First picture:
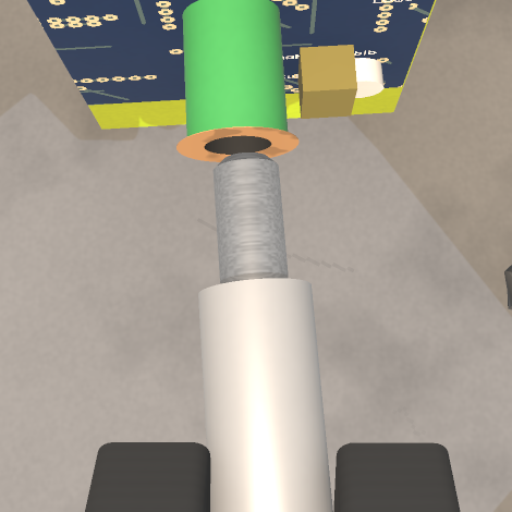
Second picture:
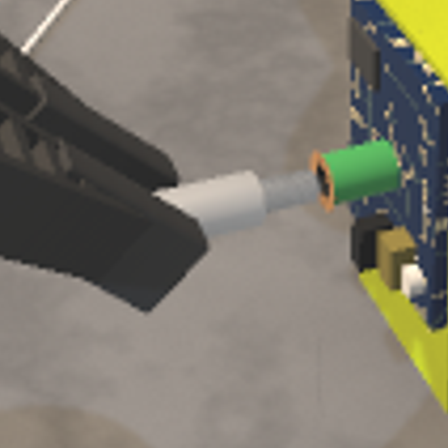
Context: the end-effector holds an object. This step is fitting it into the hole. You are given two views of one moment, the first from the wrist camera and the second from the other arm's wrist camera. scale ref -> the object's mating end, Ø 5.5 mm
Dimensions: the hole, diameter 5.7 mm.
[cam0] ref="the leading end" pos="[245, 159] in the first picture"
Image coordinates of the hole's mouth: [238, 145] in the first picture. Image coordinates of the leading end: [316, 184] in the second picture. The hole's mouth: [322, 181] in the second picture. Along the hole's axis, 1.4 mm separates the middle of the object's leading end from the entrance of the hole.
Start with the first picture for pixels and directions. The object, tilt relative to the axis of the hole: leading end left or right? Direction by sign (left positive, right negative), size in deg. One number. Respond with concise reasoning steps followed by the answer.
Leading end at [245, 159]
20 mm back along its center line: [263, 406]
If it were straight, that would be at [258, 407]
The difference has a component of 5.2 px right
At about 12.97 px/mm, that's 5.2 / 12.97 = 0.4 mm
Its rear end leans asin(0.4 / 20) = 1° that way, so its leading end points left
Answer: 1
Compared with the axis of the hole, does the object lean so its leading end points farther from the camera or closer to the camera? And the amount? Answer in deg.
farther, 3 deg
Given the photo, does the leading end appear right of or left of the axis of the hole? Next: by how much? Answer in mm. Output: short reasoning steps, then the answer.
Leading end at [245, 159], hole at [238, 145]
Gap along the axis ≈ 1.4 mm
Pushed straight in, it lands at [244, 144]
Its miss has a component of 6.4 px right
Scale that way ≈ 11.86 px/mm
Offset = 6.4 / 11.86 = 0.5 mm
Answer: right, 0.5 mm
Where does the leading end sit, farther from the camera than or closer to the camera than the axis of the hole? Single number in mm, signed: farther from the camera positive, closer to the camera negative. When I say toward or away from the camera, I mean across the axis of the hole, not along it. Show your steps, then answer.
The first picture: leading end at [245, 159], hole at [238, 145]
The second picture: leading end at [316, 184], hole at [322, 181]
Let g be the gap along the axis, d the offset away from the first picture's camera, and s the offset to the right in the first picture
s ≈ 0.5 mm
In the first picture it looks 1.2 mm out along the axis: 0.96 g + 0.28 d = 1.2
In the second picture it looks 0.2 mm across the axis (down is positive): 0.75 d + 0.66 s = 0.2
Solving: g = 1.3 mm, d = -0.2 mm
Answer: -0.2
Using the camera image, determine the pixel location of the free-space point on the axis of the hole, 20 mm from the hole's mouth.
[250, 390]
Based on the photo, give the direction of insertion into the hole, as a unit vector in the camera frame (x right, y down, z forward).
[-0.07, -0.95, 0.30]
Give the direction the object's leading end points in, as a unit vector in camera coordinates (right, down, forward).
[-0.09, -0.93, 0.34]
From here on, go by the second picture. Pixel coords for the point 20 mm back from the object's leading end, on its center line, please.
[203, 210]
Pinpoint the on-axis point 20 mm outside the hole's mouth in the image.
[209, 209]
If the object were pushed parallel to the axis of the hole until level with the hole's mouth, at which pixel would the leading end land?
[324, 182]
